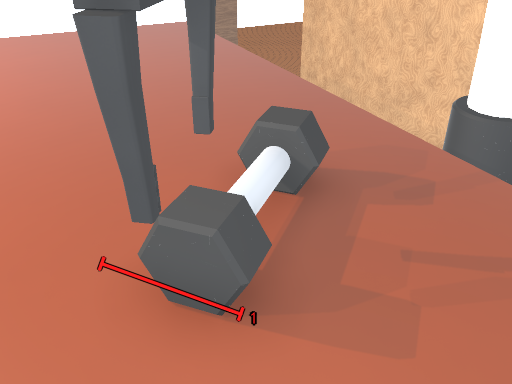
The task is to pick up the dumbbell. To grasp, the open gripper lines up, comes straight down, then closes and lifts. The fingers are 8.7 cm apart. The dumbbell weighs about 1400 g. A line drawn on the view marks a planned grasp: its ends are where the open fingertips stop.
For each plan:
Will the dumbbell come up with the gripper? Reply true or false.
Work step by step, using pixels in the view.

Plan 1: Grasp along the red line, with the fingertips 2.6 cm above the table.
Open fingertips: (101, 263) and (240, 314)
Way in: clear.
Between the pads: nothing. They close 0.5 cm to the side of it.
Answer: false
